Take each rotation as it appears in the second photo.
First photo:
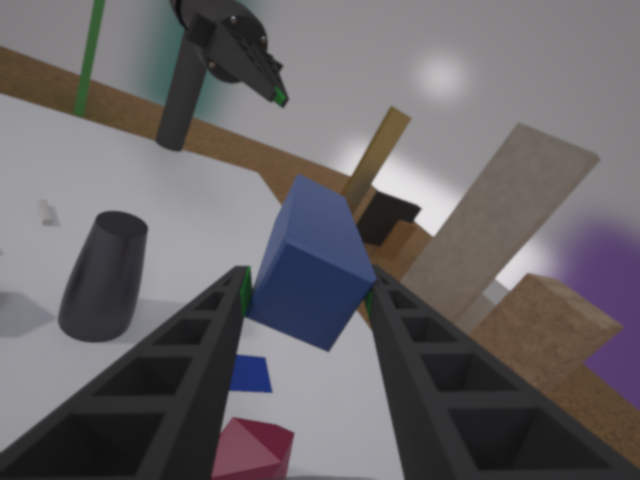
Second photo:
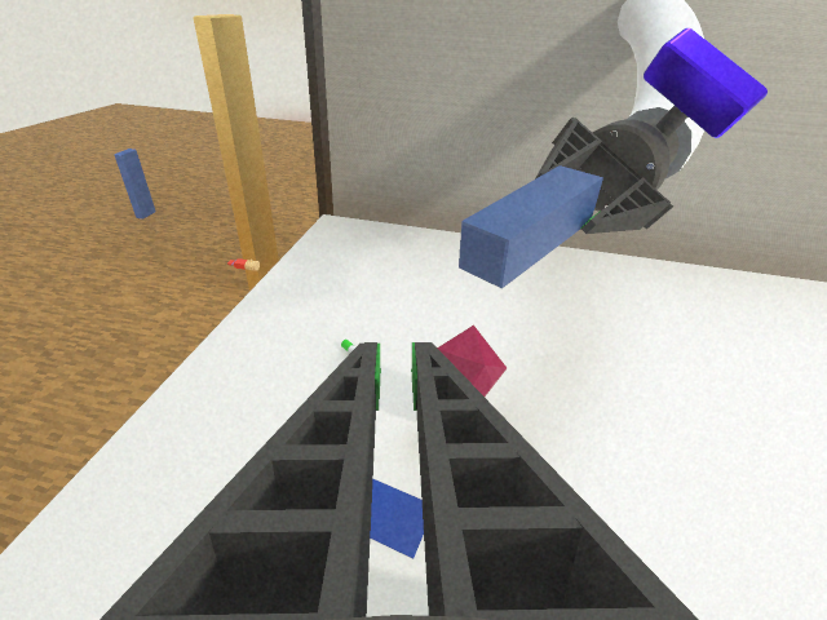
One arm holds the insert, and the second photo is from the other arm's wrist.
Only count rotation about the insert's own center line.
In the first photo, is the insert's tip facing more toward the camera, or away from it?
away

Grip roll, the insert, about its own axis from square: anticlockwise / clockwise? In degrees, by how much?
27° anticlockwise
